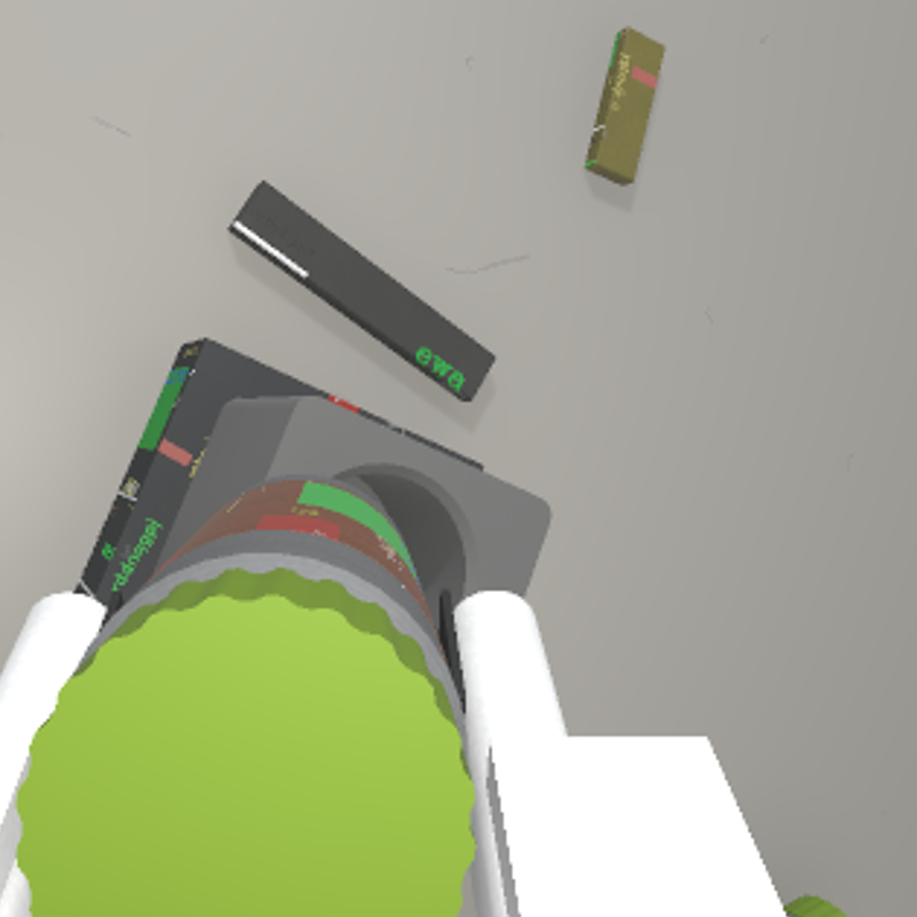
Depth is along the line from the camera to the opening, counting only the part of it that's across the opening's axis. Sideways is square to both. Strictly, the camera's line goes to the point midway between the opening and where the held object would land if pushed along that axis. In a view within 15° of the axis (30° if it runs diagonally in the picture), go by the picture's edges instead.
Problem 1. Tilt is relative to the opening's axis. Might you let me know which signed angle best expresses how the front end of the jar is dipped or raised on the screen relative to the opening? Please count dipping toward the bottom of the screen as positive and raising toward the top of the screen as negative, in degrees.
-10°
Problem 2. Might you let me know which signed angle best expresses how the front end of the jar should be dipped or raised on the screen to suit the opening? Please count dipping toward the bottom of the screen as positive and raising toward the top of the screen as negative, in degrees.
+10°
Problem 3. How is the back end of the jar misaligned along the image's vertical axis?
Tilted down
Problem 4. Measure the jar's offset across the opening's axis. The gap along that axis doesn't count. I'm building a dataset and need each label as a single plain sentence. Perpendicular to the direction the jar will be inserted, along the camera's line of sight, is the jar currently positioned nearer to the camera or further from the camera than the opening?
It is positioned nearer to the camera.
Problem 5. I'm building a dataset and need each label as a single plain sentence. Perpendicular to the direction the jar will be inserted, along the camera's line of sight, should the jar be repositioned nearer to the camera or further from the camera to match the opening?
It should be repositioned further from the camera.
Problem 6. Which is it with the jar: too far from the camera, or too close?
Too close to the camera, 18.7 mm.
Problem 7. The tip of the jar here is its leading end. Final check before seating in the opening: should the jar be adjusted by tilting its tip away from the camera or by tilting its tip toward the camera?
It should be adjusted by tilting its tip 19° toward the camera.
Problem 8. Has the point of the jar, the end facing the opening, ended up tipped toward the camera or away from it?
Away from it
